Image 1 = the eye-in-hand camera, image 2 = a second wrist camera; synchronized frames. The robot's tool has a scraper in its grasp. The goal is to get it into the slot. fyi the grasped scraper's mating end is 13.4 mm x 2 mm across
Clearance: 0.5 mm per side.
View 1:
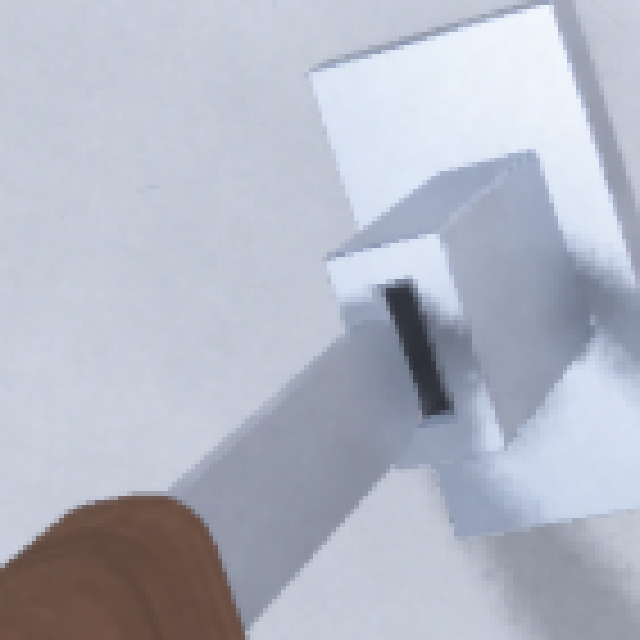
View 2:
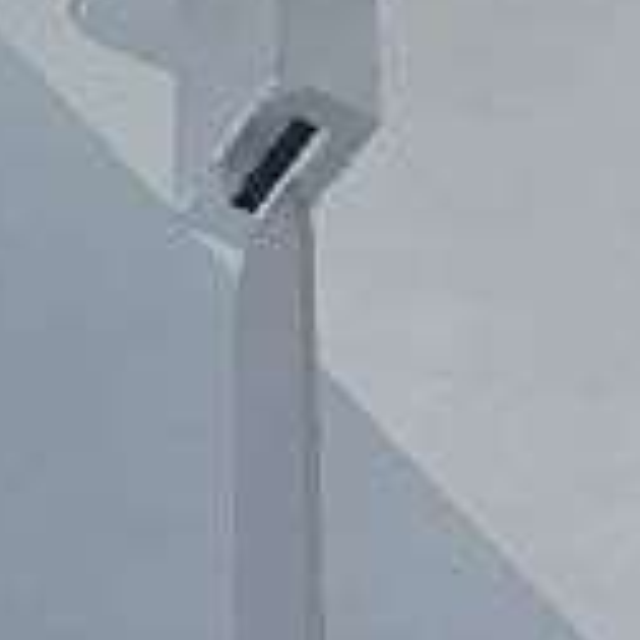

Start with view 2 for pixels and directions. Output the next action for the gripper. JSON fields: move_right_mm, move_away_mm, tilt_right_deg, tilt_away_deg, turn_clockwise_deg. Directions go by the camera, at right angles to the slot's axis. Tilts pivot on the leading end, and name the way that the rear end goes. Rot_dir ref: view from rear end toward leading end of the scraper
{"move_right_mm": 0.3, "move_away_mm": -0.1, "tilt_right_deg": 0, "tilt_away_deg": 0, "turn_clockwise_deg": 0}

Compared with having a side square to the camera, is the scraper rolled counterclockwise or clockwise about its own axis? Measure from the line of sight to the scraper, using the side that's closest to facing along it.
clockwise

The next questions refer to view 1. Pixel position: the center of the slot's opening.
(414, 353)

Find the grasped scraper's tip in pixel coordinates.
(402, 363)

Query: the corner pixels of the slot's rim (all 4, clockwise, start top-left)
(380, 292), (407, 286), (448, 414), (420, 419)

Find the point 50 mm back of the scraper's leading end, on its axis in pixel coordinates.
(244, 523)

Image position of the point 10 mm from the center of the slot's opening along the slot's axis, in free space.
(388, 379)

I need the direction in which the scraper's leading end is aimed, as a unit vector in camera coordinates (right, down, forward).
[0.46, -0.22, 0.86]

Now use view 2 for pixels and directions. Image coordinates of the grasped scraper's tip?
(272, 206)

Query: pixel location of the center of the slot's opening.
(274, 173)

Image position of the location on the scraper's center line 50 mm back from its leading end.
(276, 590)

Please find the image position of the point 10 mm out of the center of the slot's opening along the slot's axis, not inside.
(275, 241)

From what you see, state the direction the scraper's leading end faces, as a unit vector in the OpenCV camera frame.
[-0.01, -0.89, 0.46]

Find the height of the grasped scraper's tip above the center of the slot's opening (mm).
5 mm

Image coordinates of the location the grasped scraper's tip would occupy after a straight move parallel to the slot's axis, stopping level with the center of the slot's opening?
(271, 173)

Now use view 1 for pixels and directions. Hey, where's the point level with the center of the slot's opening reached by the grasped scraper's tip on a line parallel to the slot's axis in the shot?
(415, 351)
